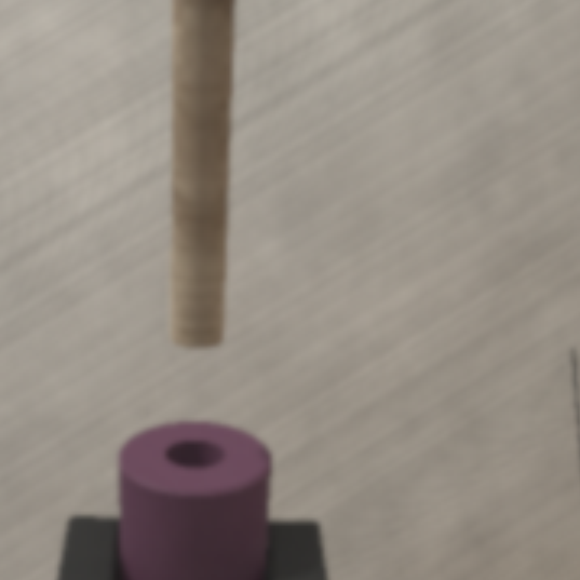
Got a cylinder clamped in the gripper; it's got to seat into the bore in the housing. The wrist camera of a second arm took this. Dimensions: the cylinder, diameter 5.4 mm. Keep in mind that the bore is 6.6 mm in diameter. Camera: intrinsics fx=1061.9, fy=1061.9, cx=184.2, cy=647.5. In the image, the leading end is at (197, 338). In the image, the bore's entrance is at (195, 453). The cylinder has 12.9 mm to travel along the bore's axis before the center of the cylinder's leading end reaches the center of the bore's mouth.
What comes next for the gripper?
It's lined up and straight, so push it straight in.
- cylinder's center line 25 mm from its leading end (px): (202, 57)
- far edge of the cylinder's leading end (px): (197, 328)
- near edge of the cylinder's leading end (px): (197, 348)
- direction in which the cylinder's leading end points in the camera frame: [-0.01, 0.79, 0.61]
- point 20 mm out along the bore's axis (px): (198, 267)
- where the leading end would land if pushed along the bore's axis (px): (195, 453)
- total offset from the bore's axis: 0.0 mm
